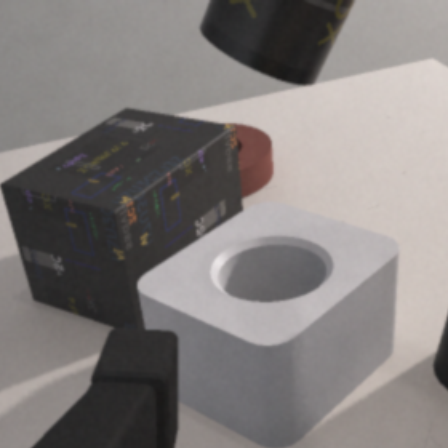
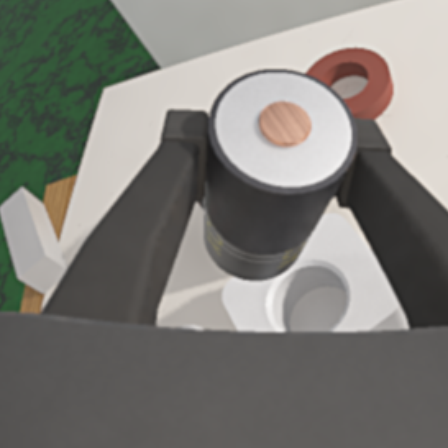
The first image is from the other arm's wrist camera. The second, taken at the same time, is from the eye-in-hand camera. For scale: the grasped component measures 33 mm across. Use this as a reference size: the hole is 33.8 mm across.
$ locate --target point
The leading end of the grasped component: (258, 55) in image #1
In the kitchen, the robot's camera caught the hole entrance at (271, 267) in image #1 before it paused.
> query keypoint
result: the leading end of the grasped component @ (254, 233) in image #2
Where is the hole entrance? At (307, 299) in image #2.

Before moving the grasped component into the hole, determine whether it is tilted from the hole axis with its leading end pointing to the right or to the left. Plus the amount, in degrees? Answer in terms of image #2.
Left, 27°
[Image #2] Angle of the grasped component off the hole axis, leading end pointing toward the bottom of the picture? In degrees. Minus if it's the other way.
-9
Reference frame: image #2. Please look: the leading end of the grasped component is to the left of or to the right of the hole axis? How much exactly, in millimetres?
0.0 mm
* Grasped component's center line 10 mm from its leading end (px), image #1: (274, 16)
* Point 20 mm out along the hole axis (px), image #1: (267, 208)
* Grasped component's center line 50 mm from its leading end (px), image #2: (277, 151)
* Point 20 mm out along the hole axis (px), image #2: (293, 282)
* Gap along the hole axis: 63.8 mm
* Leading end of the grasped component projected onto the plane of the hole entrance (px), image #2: (307, 299)
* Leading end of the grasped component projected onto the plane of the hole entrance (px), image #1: (271, 267)
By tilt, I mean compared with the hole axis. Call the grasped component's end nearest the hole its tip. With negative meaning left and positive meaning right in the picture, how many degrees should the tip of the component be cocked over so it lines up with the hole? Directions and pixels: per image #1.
28°
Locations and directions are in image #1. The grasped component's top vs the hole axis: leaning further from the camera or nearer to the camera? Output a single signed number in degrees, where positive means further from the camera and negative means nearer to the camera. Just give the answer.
3
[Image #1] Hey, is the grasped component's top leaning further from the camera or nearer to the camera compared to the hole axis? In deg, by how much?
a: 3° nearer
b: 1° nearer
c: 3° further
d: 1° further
c
